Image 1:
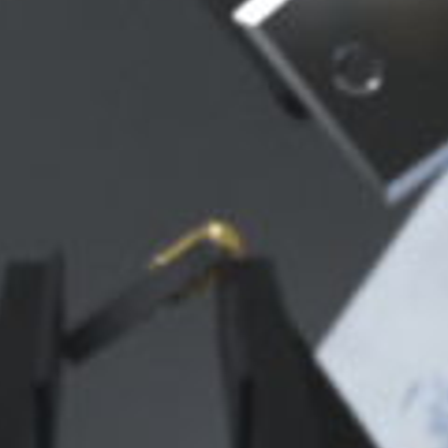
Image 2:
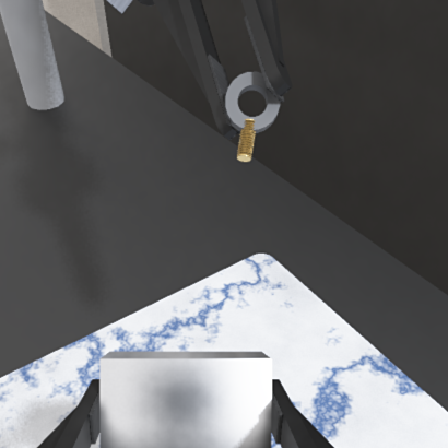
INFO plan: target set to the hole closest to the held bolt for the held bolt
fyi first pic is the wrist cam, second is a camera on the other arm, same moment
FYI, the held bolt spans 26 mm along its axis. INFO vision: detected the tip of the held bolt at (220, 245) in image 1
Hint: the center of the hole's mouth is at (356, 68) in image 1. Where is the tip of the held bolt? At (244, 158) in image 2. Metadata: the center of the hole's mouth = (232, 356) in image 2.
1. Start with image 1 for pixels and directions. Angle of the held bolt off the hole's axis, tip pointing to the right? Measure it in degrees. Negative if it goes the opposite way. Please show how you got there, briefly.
Tip at (220, 245)
20 mm back along its center line: (127, 310)
If it were straight, that would be at (163, 315)
The difference has a component of 37.9 px to the left
At about 10.4 px/mm, that's 37.9 / 10.4 = 3.6 mm
Its tail end leans asin(3.6 / 20) = 10° that way, so its tip points to the right
Answer: +10
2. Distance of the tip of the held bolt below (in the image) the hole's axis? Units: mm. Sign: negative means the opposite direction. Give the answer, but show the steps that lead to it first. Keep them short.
Tip at (220, 245), hole at (356, 68)
Gap along the axis ≈ 65.5 mm
Pushed straight in, it lands at (341, 96)
Its miss has a component of 28.4 px toward the bottom of the picture
Scale that way ≈ 7.02 px/mm
Offset = 28.4 / 7.02 = 4.0 mm
Answer: +4.0
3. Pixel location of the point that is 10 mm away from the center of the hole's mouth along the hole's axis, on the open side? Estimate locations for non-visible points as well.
(343, 85)
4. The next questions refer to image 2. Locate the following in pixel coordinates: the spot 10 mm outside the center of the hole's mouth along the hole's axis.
(232, 325)
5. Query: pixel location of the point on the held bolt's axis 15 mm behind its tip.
(251, 111)
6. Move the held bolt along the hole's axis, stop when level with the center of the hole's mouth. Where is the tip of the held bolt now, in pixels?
(244, 356)
